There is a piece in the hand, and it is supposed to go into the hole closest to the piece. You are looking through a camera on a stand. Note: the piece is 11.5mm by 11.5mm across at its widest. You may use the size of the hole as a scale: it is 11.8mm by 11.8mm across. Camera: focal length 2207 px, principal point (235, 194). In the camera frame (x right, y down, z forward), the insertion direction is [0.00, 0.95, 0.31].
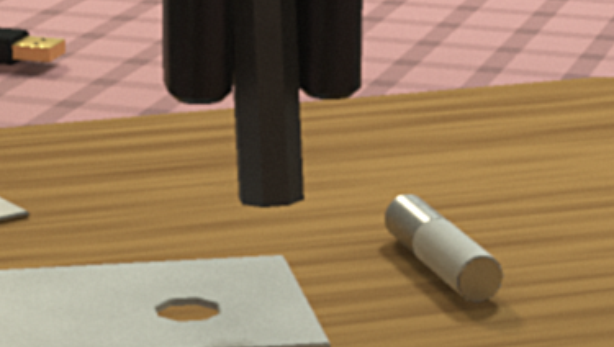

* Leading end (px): (271, 199)
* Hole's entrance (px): (187, 309)
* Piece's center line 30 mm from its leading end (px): (263, 38)
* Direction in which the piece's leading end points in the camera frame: [0.05, 0.97, 0.25]
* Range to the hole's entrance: 41.2 cm
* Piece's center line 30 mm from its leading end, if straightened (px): (272, 40)
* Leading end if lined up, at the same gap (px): (186, 202)
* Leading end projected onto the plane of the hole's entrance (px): (270, 305)

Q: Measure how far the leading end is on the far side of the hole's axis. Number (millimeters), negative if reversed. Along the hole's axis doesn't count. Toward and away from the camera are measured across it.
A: 2

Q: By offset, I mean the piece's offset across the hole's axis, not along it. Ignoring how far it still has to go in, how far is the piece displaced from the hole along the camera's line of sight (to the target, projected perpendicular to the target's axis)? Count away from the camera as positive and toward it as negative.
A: +2 mm

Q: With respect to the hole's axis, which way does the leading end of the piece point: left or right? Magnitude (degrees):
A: Right, 3°

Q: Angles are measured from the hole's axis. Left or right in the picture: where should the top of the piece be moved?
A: Right

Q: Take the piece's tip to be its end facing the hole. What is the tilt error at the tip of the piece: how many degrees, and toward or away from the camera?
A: 4° toward the camera

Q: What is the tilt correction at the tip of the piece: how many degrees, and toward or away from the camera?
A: 4° away from the camera
